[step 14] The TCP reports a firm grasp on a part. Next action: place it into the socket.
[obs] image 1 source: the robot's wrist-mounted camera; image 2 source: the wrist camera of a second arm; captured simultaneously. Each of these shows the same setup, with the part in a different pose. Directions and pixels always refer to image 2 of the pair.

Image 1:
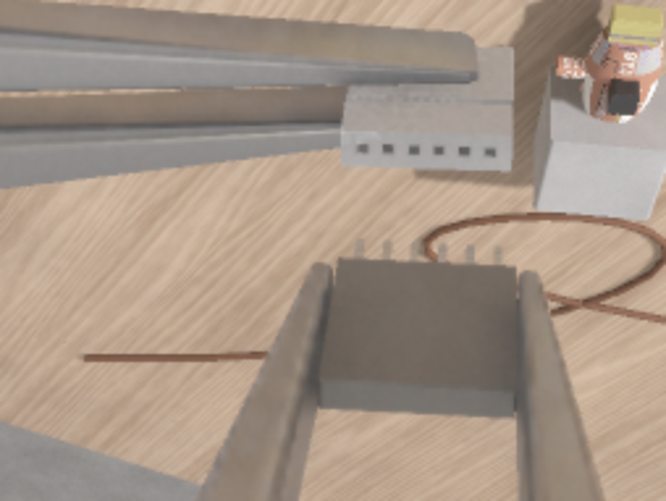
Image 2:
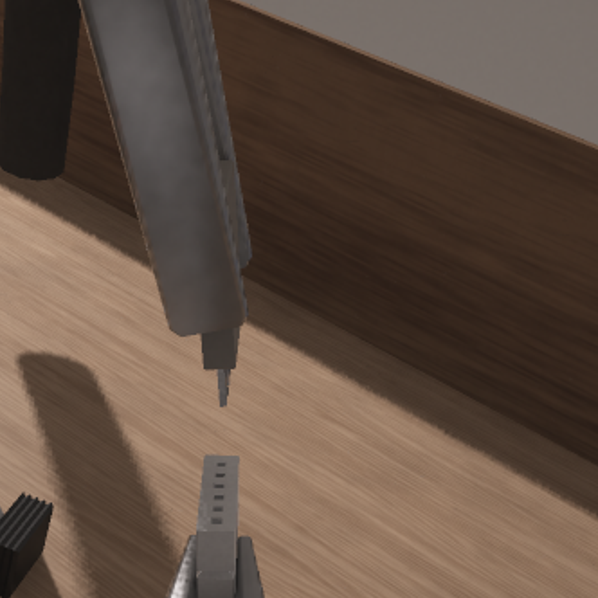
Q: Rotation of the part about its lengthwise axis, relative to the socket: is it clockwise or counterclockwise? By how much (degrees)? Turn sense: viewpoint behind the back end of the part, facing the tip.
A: 1.1° clockwise
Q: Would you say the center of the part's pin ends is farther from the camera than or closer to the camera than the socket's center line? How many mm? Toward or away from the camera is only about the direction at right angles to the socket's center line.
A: 1.2 mm farther
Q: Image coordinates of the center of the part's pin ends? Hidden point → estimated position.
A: [226, 379]
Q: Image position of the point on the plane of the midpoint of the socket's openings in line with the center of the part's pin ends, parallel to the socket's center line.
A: [226, 487]
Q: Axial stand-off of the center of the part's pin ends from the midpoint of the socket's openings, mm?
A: 19.0 mm

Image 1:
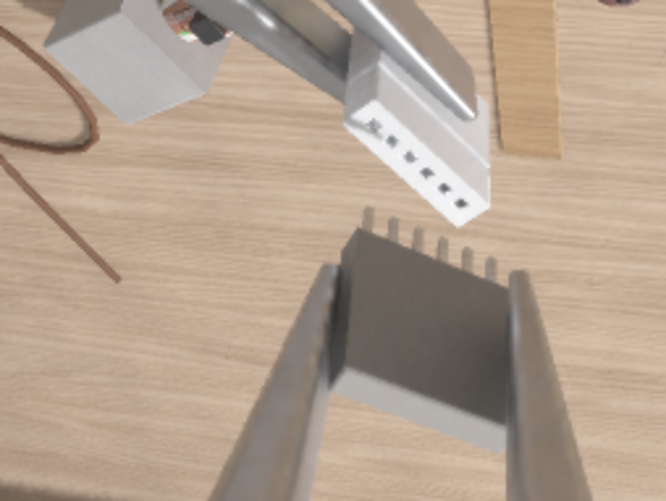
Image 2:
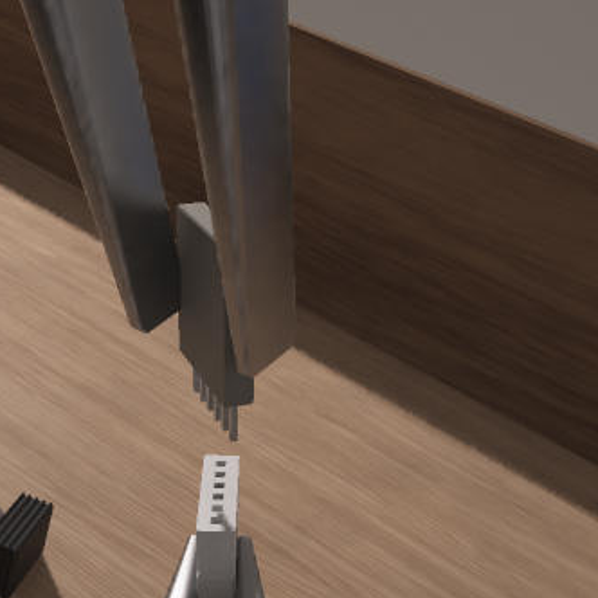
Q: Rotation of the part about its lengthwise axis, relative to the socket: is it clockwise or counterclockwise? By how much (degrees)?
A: 21.2° counterclockwise
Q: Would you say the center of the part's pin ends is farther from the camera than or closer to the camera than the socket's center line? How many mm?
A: 2.1 mm farther
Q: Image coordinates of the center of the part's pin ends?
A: [214, 414]
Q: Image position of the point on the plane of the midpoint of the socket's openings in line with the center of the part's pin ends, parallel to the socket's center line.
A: [214, 484]
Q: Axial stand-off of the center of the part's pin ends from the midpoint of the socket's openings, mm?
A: 12.6 mm

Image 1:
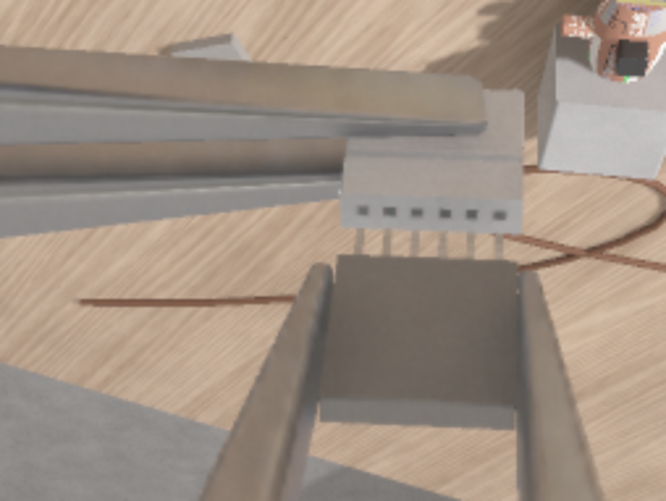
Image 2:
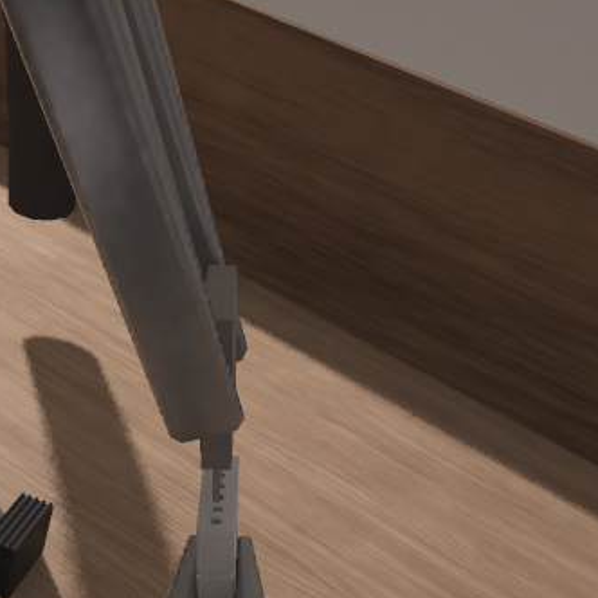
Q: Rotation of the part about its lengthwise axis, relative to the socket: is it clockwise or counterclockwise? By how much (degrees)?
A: 0.0°
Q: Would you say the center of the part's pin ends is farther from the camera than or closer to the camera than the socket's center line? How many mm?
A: 0.0 mm
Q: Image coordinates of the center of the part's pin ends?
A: [218, 471]
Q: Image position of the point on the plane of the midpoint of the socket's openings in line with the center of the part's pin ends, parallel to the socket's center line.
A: [218, 490]
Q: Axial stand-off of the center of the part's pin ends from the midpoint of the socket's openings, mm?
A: 3.6 mm

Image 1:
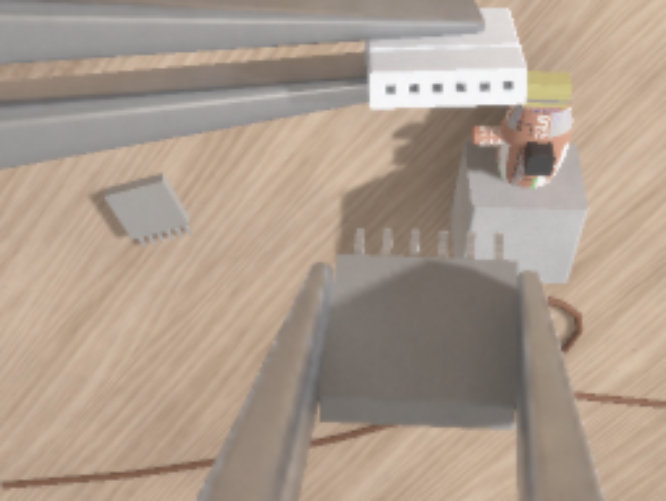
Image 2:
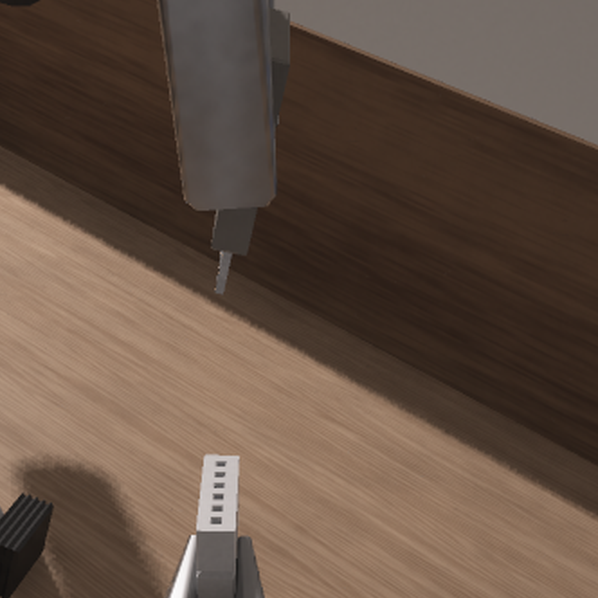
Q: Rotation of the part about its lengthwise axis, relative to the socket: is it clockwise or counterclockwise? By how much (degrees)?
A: 0.0°
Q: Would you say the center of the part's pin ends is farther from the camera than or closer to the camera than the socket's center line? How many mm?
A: 5.8 mm closer
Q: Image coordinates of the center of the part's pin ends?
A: [222, 261]
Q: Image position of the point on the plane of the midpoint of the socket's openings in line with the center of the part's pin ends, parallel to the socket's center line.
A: [221, 510]
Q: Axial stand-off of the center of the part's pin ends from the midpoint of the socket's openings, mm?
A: 39.8 mm

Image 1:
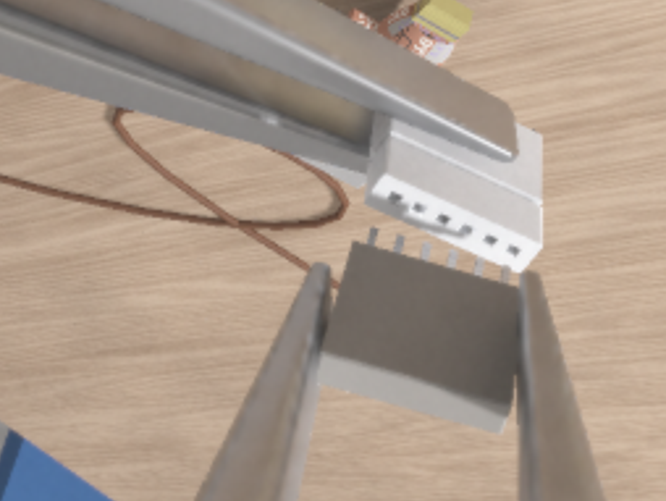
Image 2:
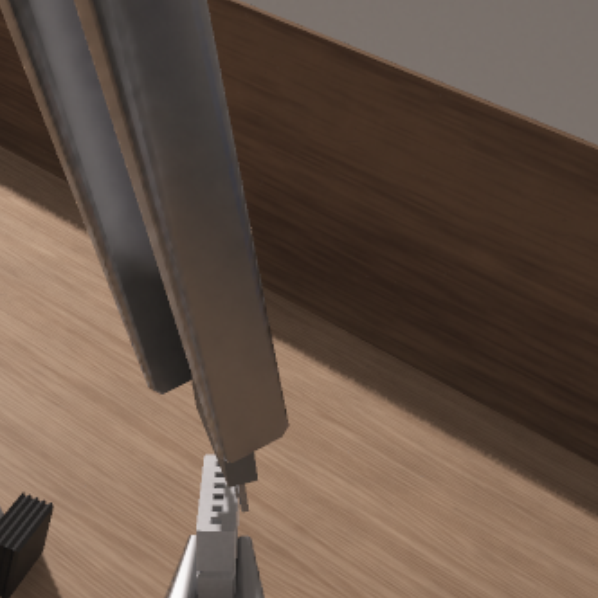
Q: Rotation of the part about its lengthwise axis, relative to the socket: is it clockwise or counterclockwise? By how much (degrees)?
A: 15.3° counterclockwise
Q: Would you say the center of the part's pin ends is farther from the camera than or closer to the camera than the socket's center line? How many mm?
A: 0.8 mm closer
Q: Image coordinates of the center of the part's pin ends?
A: [231, 476]
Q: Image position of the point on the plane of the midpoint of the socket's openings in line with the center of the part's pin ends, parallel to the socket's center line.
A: [230, 493]
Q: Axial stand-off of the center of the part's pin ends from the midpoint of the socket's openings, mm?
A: 3.3 mm
